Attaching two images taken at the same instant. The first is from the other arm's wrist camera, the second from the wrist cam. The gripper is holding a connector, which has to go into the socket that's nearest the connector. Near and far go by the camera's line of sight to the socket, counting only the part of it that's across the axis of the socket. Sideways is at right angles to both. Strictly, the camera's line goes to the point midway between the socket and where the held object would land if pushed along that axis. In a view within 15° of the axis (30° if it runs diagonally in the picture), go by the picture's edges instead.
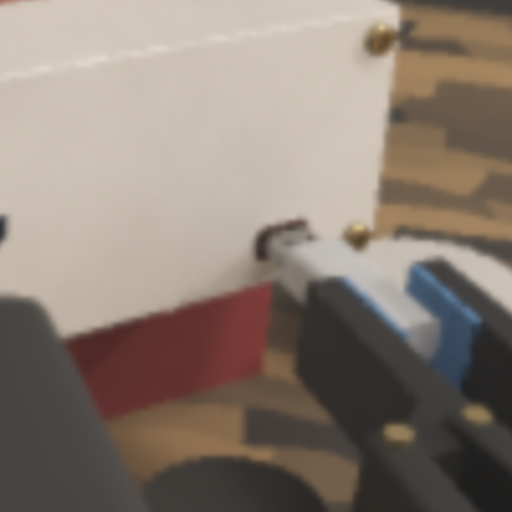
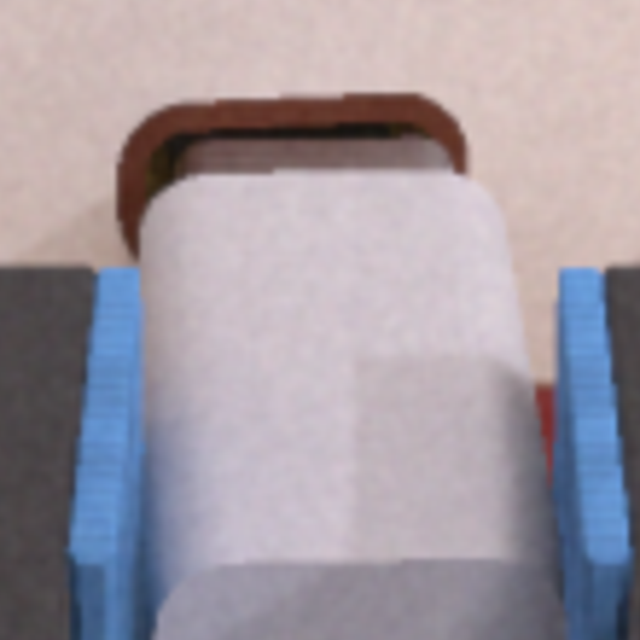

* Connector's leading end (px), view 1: (286, 240)
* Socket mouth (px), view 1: (281, 239)
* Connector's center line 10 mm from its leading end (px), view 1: (313, 263)
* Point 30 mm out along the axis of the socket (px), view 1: (380, 305)
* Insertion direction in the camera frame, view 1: [-0.54, -0.46, 0.71]
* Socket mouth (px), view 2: (293, 187)
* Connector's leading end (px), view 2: (313, 190)
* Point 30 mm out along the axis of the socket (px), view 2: (399, 483)
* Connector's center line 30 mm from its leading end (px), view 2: (345, 529)
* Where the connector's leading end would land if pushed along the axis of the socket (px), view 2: (311, 185)
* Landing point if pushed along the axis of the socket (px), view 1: (284, 238)

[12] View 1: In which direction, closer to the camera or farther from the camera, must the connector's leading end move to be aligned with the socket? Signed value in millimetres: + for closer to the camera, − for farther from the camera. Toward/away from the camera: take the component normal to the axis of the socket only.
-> 0.5

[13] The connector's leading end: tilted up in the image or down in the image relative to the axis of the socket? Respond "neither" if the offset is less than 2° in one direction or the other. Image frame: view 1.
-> Up
